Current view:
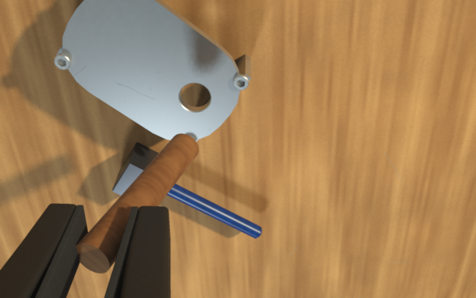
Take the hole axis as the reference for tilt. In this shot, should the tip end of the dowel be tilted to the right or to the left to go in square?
It should be tilted to the left.
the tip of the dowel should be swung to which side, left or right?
left
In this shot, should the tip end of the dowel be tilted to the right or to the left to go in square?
It should be tilted to the left.
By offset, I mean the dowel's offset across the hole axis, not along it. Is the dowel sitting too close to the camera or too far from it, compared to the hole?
Too far
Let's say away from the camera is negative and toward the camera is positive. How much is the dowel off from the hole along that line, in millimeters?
-8.7 mm
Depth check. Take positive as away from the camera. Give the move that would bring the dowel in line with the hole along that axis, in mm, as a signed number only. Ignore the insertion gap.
-8.7
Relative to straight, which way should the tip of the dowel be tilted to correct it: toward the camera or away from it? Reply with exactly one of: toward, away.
away
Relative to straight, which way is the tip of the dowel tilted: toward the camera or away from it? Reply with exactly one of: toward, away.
toward
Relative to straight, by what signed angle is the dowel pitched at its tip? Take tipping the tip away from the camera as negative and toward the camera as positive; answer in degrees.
+6°
